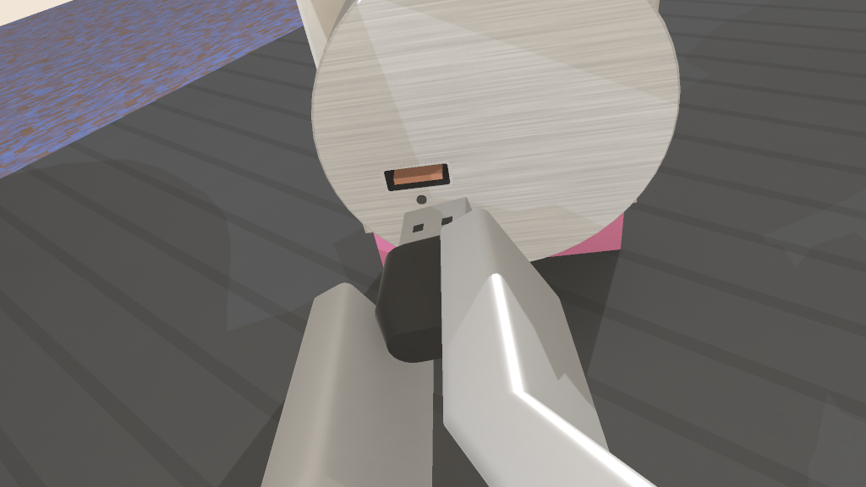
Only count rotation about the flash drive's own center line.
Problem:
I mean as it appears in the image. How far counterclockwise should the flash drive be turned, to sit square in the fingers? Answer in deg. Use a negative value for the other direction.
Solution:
15
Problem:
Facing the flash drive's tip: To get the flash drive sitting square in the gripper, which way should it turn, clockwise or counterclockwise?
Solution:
clockwise
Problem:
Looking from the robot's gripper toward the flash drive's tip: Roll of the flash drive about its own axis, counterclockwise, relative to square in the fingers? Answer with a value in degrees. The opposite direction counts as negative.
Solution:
-15
